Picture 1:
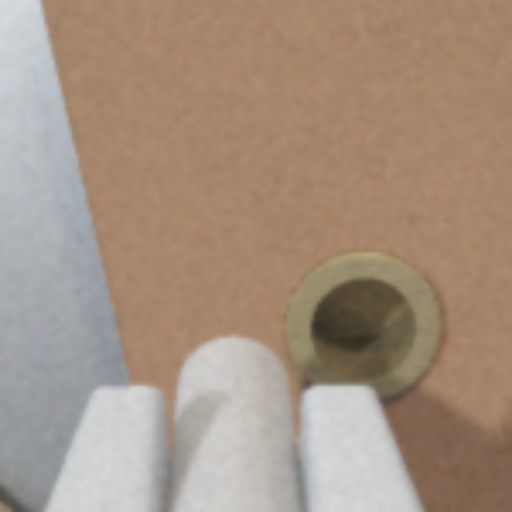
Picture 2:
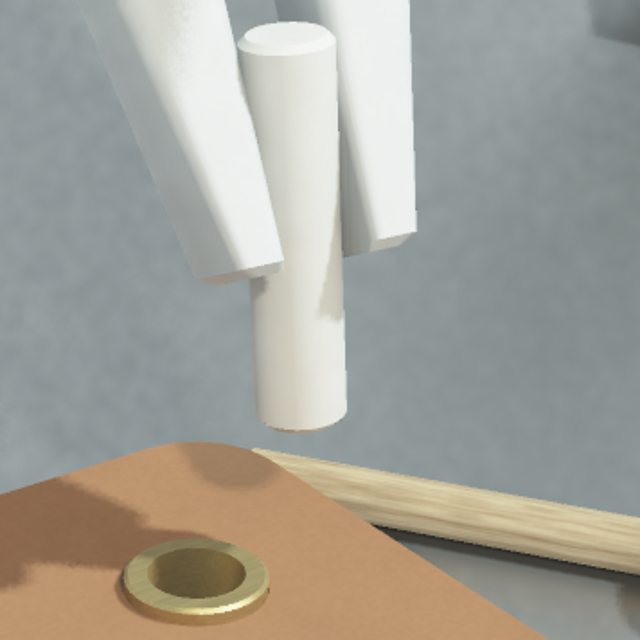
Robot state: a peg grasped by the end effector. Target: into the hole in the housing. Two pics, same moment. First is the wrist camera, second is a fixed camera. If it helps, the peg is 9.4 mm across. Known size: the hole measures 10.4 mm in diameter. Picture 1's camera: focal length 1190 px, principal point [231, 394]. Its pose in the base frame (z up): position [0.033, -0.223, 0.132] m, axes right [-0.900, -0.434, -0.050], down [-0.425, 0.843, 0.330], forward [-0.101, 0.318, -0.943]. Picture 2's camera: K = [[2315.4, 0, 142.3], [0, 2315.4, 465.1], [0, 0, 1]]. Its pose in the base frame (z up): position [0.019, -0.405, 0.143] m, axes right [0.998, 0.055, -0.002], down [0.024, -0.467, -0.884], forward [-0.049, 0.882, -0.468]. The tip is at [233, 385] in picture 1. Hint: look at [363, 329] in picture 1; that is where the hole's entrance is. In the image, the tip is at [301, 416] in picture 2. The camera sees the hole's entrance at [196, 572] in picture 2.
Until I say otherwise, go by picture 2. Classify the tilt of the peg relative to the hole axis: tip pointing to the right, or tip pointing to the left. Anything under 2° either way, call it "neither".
right
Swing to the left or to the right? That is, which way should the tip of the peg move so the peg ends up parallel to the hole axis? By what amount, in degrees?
left, 4°
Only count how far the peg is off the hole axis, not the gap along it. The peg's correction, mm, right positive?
-11 mm
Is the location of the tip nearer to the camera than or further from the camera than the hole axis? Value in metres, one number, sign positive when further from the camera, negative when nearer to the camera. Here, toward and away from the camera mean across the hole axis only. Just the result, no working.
0.006
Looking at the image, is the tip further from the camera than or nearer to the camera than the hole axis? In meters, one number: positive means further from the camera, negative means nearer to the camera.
0.006
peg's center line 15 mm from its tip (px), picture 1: [233, 459]
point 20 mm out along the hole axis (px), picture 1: [376, 397]
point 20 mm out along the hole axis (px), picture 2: [198, 401]
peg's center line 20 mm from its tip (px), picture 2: [293, 235]
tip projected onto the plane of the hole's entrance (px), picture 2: [296, 547]
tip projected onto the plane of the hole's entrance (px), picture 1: [241, 334]
